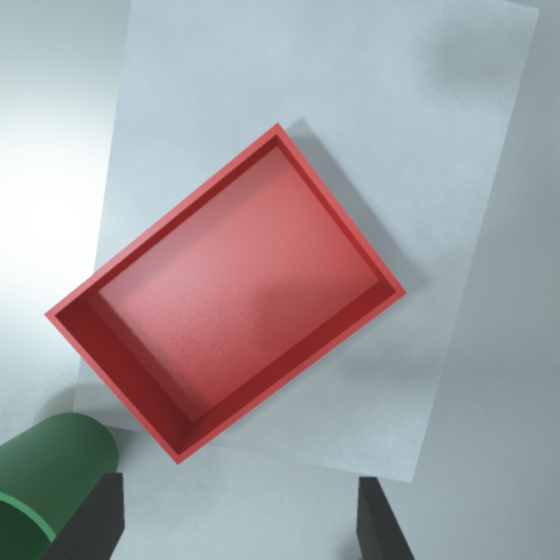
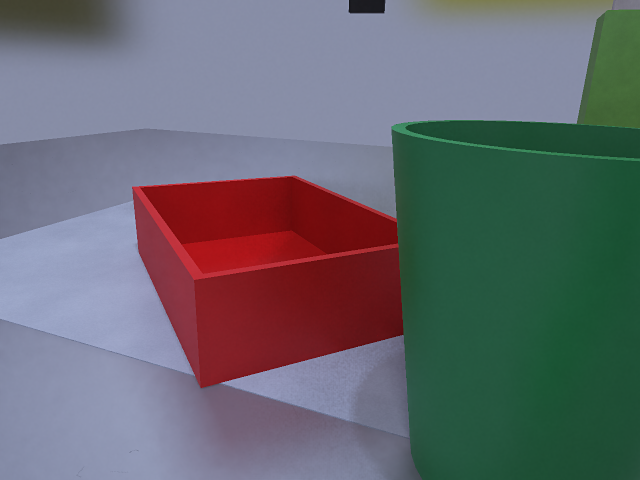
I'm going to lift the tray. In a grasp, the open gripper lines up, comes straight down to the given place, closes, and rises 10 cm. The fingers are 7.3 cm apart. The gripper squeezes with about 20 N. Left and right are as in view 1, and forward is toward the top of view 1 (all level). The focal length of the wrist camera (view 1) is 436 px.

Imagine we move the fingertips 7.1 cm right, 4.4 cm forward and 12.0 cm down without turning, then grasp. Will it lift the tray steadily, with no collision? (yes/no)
yes

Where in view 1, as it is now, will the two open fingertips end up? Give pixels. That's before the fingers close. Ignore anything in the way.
(317, 293) and (445, 295)

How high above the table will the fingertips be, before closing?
2.4 cm

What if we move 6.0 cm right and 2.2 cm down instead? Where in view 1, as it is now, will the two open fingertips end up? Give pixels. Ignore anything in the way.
(310, 461) and (511, 464)

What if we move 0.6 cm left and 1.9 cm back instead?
(107, 556) and (336, 559)
